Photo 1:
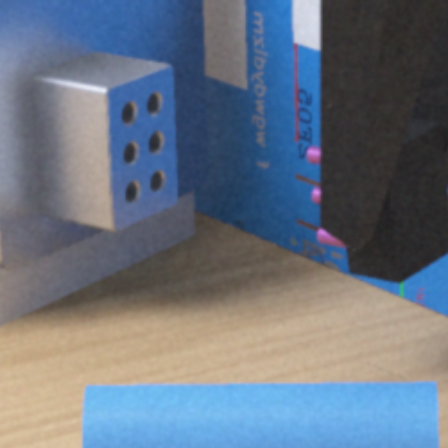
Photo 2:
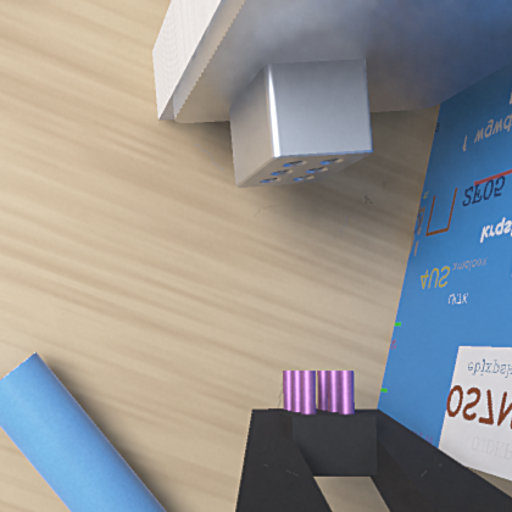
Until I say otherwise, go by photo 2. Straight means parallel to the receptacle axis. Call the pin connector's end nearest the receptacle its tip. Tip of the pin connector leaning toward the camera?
No
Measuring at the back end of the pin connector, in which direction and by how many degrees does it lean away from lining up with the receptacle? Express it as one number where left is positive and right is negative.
+4.0°
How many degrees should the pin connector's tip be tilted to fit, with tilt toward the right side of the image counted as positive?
-4.0°
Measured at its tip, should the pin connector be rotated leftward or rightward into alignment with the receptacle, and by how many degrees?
Leftward, 4.0°
